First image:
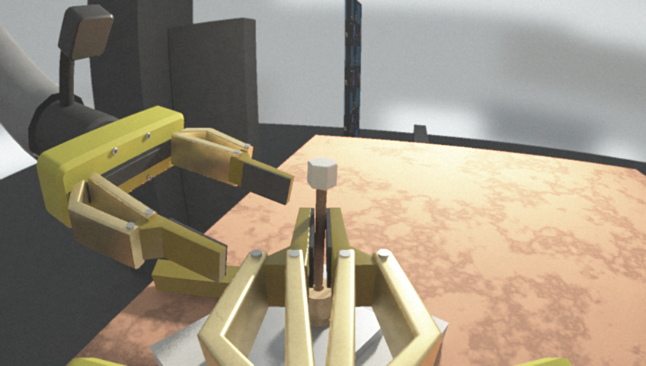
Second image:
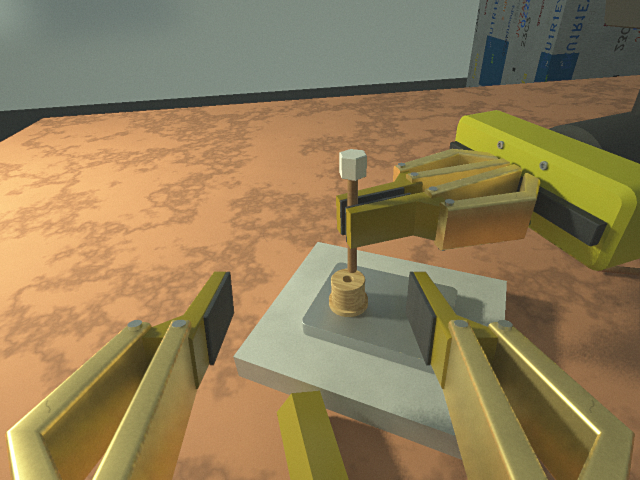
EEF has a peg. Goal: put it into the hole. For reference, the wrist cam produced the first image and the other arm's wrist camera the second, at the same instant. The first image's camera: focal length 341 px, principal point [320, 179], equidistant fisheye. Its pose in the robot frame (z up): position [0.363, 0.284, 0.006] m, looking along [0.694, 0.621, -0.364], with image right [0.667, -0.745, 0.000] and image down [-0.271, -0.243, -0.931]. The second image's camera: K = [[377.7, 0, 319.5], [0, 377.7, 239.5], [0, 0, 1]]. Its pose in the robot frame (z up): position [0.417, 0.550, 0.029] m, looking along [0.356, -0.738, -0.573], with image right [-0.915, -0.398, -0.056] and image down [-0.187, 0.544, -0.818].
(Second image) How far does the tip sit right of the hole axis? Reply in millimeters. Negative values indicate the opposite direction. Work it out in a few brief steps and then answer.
Tip at [352, 270], hole at [348, 279]
Gap along the axis ≈ 5.8 mm
Pushed straight in, it lands at [352, 277]
Its miss has a component of 4.3 px right
Scale that way ≈ 1.66 px/mm
Offset = 4.3 / 1.66 = 2.6 mm
Answer: 2.6

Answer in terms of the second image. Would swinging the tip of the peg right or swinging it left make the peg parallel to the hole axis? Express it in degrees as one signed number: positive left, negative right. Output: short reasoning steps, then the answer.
Tip at [352, 270]
50 mm back along its center line: [352, 194]
If it were straight, that would be at [351, 196]
The difference has a component of 1.2 px right
At about 1.92 px/mm, that's 1.2 / 1.92 = 0.6 mm
Its rear end leans asin(0.6 / 50) = 1° that way, so its tip points left
Answer: -1

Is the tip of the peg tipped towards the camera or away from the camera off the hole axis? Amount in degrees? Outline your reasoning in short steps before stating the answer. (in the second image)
If it were straight, the peg would be seen about 50° from end-on
It's seen about 52° from end-on
Its rear end leans 52 - 50 = 2° away from the camera, so its tip points towards the camera
Answer: towards, 2 deg
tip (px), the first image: [318, 283]
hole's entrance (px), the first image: [318, 287]
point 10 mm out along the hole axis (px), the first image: [318, 274]
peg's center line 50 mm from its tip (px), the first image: [321, 204]
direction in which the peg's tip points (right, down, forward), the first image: [-0.03, 0.92, 0.39]
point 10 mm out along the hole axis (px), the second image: [347, 266]
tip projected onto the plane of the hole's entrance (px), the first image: [318, 291]
